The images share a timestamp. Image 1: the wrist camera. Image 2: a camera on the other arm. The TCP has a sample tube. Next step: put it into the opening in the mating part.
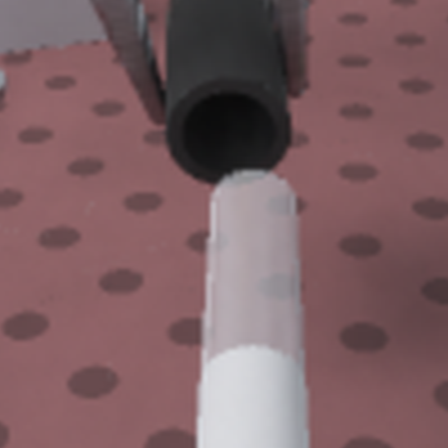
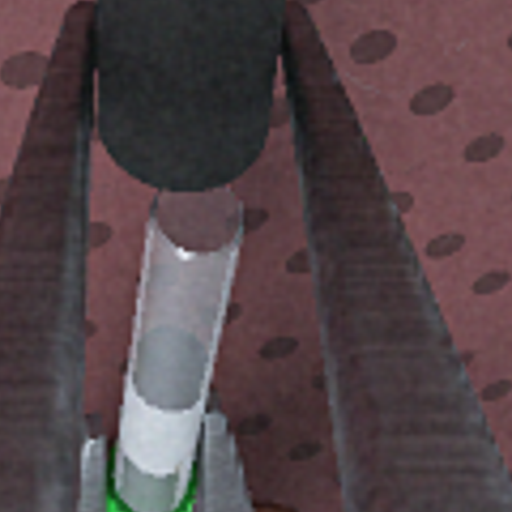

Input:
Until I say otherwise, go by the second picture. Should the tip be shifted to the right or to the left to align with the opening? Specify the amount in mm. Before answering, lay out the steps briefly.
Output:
Tip at (197,212), opening at (182,115)
Gap along the axis ≈ 23.6 mm
Pushed straight in, it lands at (206,112)
Its miss has a component of 23.8 px to the right
Scale that way ≈ 7.43 px/mm
Offset = 23.8 / 7.43 = 3.2 mm
=> 3.2 mm left
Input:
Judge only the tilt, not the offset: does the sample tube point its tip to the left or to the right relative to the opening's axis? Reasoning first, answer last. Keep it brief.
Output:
Tip at (197,212)
50 mm back along its center line: (167,382)
If it were straight, that would be at (184,380)
The difference has a component of 16.2 px to the left
At about 5.87 px/mm, that's 16.2 / 5.87 = 2.8 mm
Its tail end leans asin(2.8 / 50) = 3° that way, so its tip points to the right
=> Right
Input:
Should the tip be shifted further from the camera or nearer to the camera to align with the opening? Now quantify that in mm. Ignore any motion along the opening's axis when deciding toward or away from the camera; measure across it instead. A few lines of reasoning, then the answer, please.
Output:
The second picture: tip at (197,212), opening at (182,115)
The first picture: tip at (253,202), opening at (228,133)
Let g be the gap along the axis, d the offset away from the second picture's camera, and s the offset to the right in the second picture
s ≈ 3.2 mm
In the second picture it looks 13.2 mm out along the axis: 0.59 g - 0.81 d + 0.01 s = 13.2
In the first picture it looks 11.7 mm out along the axis: 0.49 g + 0.84 d - 0.22 s = 11.7
Solving: g = 23.7 mm, d = 1.0 mm
=> 1.0 mm nearer
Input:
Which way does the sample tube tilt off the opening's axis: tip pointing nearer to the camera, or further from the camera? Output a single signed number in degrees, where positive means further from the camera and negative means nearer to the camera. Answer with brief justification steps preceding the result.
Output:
Tip at (197,212)
50 mm back along its center line: (167,382)
If it were straight, that would be at (184,380)
The difference has a component of 4.3 px nearer to the camera
At about 6.09 px/mm, that's 4.3 / 6.09 = 0.7 mm
Its tail end leans asin(0.7 / 50) = 1° that way, so its tip points further from the camera
=> +1
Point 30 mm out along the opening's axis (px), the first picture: (235,225)
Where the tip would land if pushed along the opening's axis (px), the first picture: (246,132)
